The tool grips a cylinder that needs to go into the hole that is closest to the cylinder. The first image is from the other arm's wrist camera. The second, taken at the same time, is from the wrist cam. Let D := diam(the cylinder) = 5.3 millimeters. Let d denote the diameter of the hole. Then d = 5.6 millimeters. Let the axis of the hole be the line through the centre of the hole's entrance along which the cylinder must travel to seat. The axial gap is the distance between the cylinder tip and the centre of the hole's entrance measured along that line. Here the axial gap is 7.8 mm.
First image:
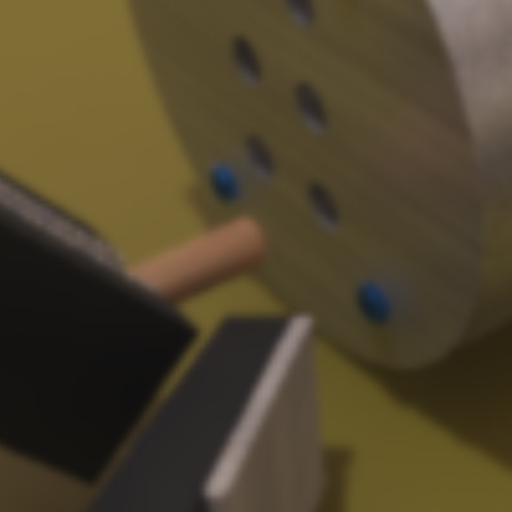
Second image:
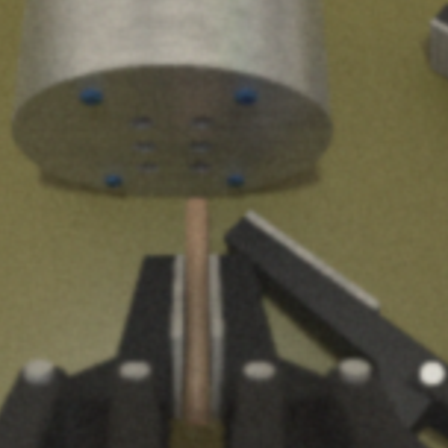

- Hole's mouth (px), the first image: (323, 206)
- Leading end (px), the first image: (258, 239)
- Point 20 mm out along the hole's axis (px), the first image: (160, 286)
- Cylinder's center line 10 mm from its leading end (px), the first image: (175, 277)
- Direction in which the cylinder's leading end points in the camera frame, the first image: [0.73, -0.35, 0.59]
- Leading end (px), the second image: (197, 200)
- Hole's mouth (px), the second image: (200, 167)
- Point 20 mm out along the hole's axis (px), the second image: (200, 250)
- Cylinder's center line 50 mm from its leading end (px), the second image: (196, 419)
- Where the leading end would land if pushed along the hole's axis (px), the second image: (197, 168)
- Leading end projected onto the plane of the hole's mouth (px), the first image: (320, 209)
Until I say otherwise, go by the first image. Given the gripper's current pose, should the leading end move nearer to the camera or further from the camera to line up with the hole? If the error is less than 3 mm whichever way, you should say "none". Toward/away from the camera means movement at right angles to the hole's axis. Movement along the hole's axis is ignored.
none
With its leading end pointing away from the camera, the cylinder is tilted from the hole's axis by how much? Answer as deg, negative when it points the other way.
1
